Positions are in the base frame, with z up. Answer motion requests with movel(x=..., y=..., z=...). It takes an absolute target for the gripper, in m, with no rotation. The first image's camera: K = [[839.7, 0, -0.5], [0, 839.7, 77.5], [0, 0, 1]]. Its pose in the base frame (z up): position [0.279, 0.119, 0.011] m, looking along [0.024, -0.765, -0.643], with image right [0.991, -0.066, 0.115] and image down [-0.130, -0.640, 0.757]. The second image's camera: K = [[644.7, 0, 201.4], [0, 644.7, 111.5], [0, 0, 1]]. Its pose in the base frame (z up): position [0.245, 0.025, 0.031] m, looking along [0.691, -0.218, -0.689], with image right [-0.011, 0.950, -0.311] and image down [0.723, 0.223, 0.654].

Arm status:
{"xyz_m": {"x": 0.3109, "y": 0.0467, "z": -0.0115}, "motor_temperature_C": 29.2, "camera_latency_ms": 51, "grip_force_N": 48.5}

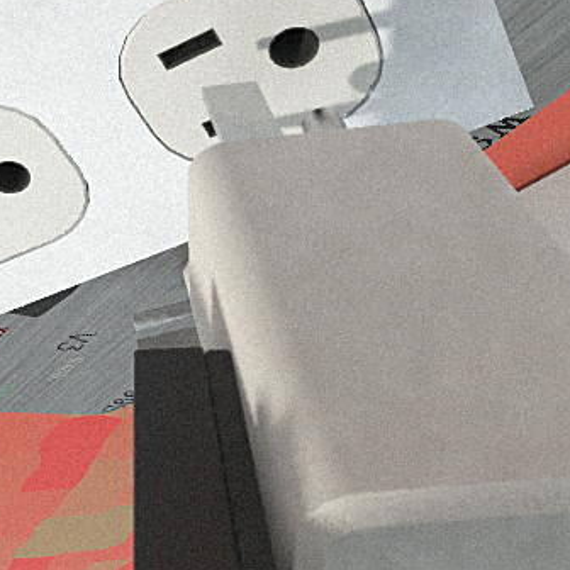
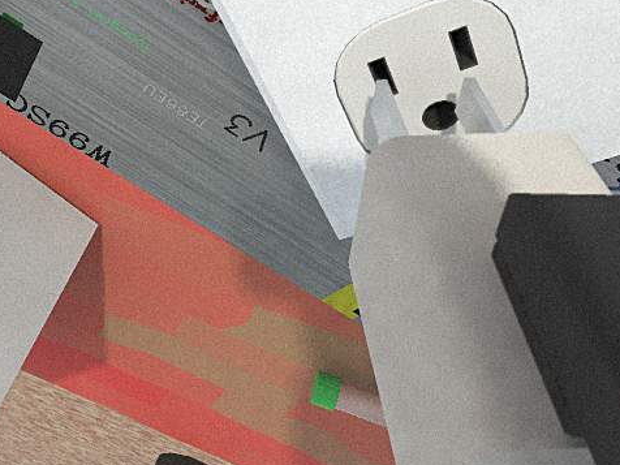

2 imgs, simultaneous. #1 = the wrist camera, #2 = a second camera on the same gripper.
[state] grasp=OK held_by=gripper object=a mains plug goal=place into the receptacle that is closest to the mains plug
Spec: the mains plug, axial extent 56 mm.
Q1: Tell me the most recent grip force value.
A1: 48.5 N
